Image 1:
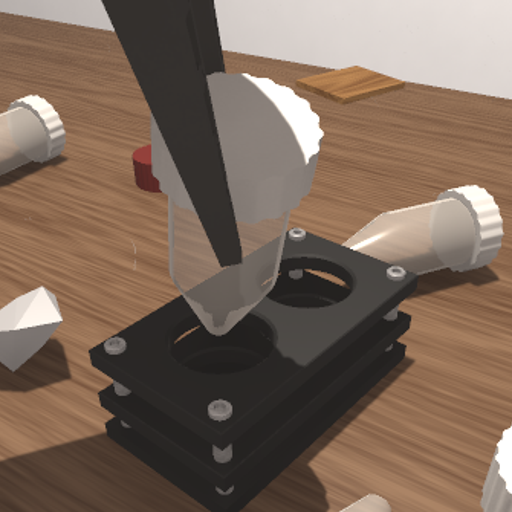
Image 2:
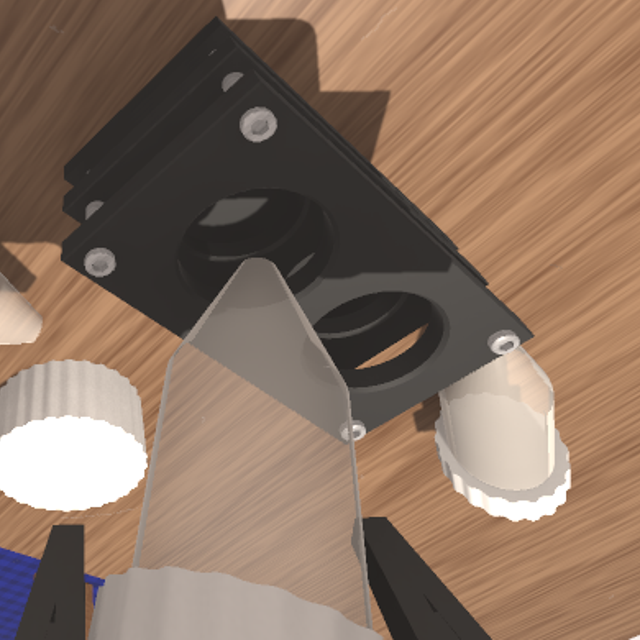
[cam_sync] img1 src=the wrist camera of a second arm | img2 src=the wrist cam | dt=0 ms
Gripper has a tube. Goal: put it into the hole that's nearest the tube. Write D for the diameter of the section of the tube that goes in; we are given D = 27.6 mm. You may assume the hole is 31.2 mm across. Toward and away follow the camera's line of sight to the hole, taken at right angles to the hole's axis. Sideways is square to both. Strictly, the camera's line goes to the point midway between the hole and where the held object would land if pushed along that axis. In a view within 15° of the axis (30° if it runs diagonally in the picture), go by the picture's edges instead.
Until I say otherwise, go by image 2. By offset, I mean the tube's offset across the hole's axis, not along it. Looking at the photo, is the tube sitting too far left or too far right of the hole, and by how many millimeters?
Too far left, 0.7 mm
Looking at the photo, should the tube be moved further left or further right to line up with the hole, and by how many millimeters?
Further right, 0.7 mm
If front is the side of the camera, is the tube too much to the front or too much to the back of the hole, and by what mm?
Too much to the front, 1.1 mm.
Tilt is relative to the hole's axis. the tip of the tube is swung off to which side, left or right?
right
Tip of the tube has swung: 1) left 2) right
2
